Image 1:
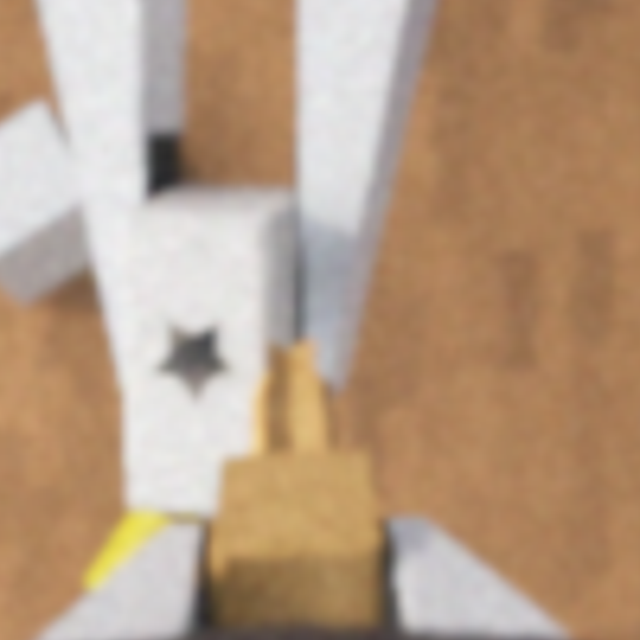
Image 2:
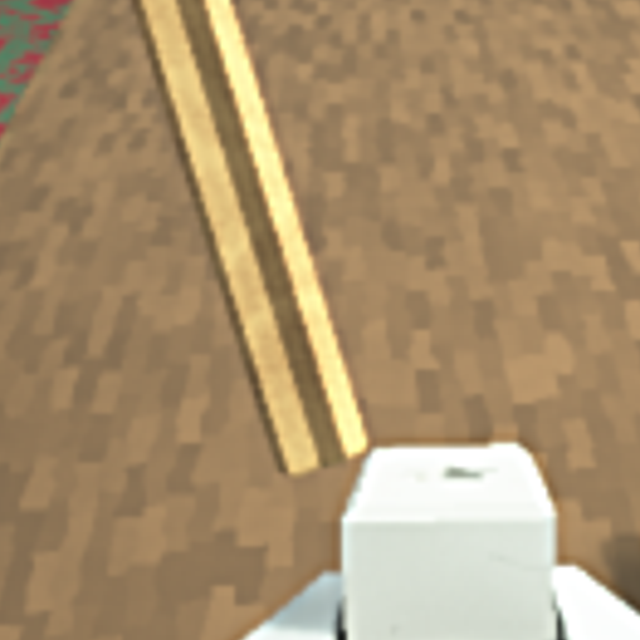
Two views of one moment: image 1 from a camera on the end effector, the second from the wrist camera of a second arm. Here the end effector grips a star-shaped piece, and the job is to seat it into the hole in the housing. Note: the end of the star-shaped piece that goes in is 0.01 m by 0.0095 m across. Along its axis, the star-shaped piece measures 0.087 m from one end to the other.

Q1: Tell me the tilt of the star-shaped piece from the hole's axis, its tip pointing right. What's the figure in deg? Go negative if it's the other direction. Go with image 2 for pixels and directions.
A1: +15

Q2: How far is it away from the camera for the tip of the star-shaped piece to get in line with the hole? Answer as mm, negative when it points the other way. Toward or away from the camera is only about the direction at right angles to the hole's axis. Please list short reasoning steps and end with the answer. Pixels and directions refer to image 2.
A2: Image 2: tip at (322, 464), hole at (447, 473)
Image 1: tip at (291, 371), hole at (194, 359)
Let g be the gap along the axis, d the offset away from image 2's camera, and s the offset to the right in image 2
s ≈ -13.1 mm
In image 2 it looks 1.3 mm out along the axis: 0.99 g + 0.16 d + 0.01 s = 1.3
In image 1 it looks 8.1 mm across the axis (down is positive): 0.84 d - 0.55 s = 8.1
Solving: g = 1.3 mm, d = 1.1 mm
Answer: -1.1

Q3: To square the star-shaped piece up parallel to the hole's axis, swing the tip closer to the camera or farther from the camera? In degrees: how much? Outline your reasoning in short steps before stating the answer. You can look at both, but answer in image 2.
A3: If it were straight, the star-shaped piece would be seen about 82° from end-on
It's seen about 83° from end-on
Its rear end leans 83 - 82 = 1° farther from the camera, so its tip points closer to the camera
Answer: 1 degree farther

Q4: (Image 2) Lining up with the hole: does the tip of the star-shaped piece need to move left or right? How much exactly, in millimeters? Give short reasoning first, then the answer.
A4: Tip at (322, 464), hole at (447, 473)
Gap along the axis ≈ 1.2 mm
Pushed straight in, it lands at (323, 476)
Its miss has a component of 124.4 px left
Scale that way ≈ 9.51 px/mm
Offset = 124.4 / 9.51 = 13.1 mm
Answer: 13.1 mm right
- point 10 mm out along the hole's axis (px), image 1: (169, 376)
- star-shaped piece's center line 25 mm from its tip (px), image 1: (292, 422)
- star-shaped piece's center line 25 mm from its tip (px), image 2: (251, 236)
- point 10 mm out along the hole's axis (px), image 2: (445, 378)
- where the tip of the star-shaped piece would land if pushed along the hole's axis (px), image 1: (293, 368)
